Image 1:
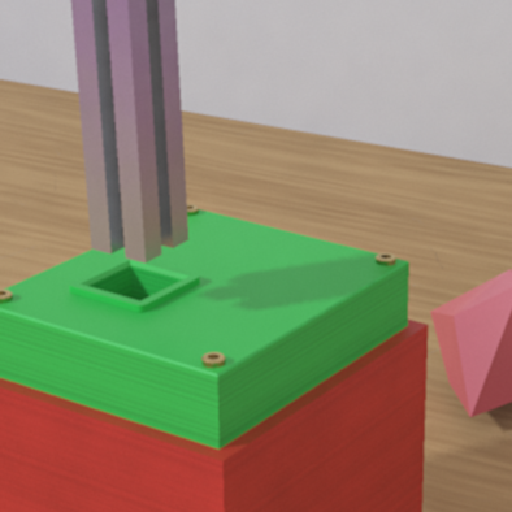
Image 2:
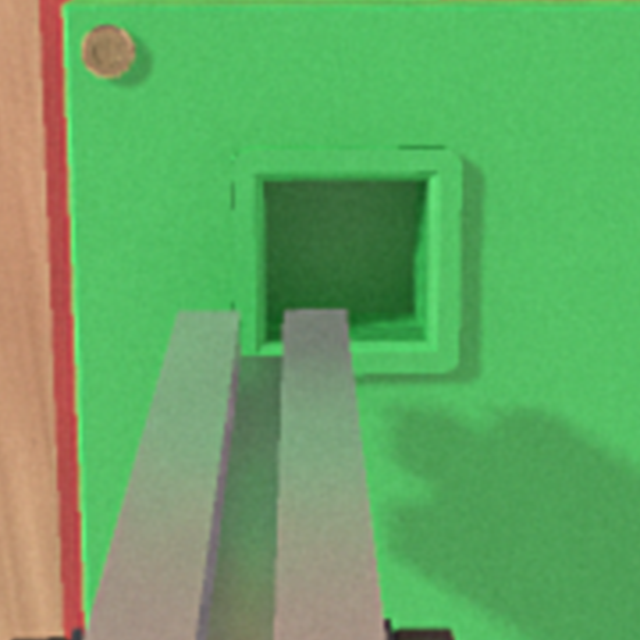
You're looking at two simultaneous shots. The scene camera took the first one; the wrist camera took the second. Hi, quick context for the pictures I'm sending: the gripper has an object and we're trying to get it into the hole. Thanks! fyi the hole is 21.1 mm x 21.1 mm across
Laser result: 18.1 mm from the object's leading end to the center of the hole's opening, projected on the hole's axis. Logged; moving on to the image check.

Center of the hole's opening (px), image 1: [135, 280]
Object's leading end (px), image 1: [140, 244]
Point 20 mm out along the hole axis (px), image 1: [132, 218]
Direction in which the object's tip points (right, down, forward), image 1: [-0.01, 0.90, 0.43]
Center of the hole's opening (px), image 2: [347, 263]
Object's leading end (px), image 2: [263, 391]
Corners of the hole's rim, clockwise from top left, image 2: [263, 181], [430, 180], [428, 343], [265, 345]
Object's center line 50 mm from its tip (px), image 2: [254, 515]
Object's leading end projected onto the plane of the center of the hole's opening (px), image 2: [260, 358]
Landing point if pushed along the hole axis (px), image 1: [142, 301]
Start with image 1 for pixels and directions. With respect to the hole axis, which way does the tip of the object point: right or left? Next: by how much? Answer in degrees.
Right, 1°
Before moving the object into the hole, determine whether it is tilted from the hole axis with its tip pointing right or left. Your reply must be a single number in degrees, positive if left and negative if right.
-1
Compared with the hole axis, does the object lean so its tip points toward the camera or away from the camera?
Away
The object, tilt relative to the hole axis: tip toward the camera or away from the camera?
Away
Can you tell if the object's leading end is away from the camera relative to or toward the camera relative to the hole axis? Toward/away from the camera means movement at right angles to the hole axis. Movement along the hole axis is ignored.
Toward
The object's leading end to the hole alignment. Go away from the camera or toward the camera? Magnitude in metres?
Away, 0.0166 m
